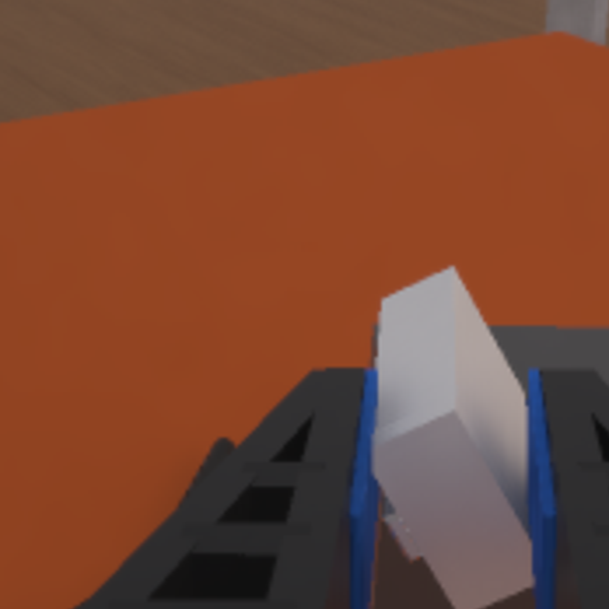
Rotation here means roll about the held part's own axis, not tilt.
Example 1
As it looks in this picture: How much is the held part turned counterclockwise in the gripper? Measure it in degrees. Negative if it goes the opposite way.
27.1
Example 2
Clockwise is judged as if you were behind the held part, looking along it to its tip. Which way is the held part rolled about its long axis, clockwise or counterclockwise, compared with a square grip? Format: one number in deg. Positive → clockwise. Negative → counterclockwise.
-27.1
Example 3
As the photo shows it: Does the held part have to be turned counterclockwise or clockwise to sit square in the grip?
clockwise
